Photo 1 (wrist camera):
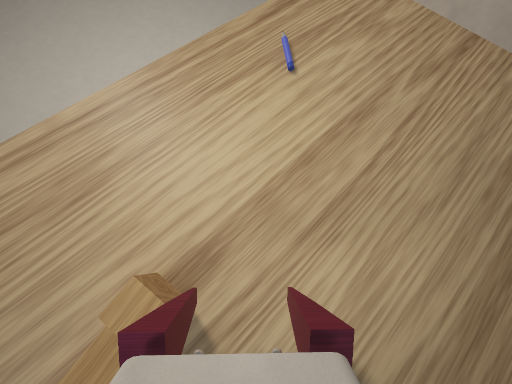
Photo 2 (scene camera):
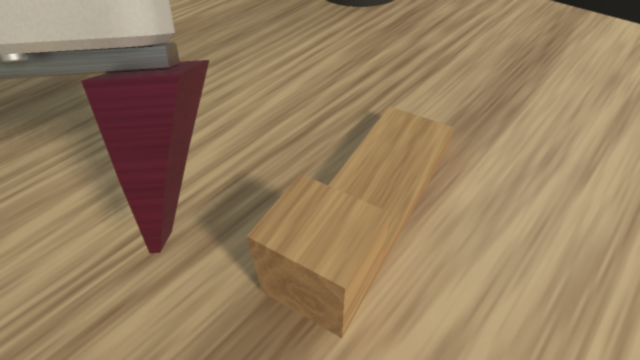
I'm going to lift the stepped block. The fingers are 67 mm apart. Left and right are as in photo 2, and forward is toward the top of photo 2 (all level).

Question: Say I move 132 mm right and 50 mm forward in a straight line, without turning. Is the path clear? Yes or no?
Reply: Yes
